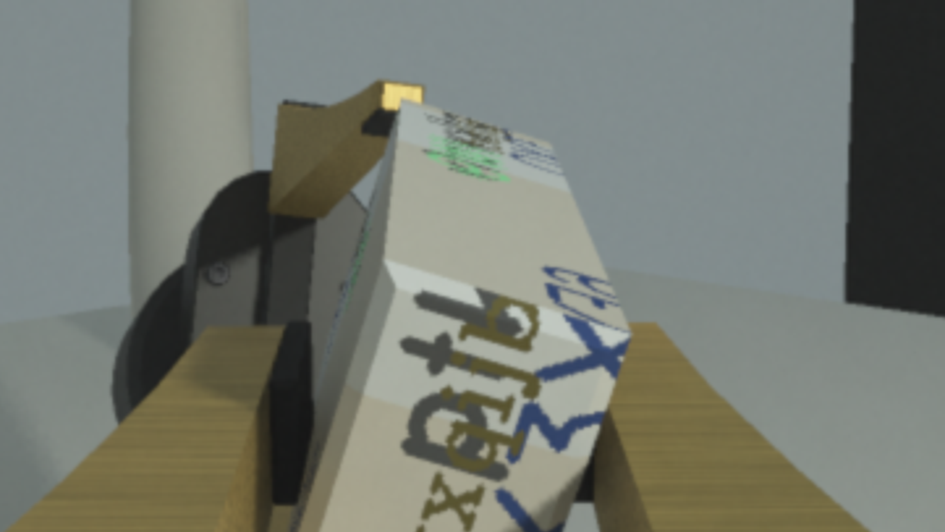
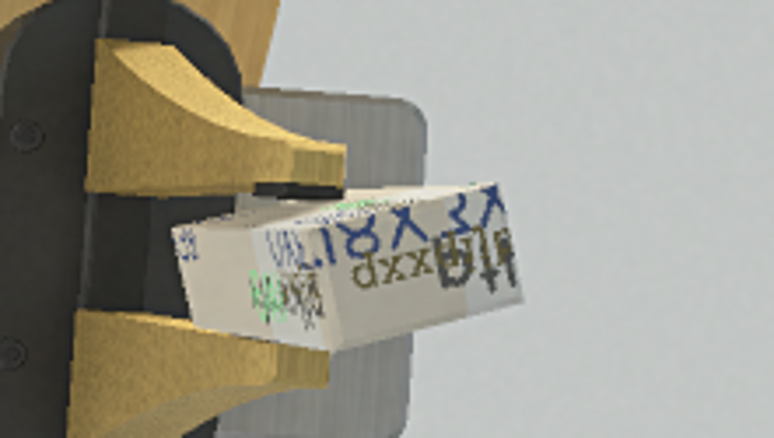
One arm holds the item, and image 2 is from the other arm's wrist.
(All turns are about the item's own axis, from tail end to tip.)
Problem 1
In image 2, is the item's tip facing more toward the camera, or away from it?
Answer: toward

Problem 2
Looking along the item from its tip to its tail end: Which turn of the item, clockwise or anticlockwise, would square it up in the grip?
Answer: clockwise

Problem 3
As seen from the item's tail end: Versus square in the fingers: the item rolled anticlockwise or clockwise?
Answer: clockwise
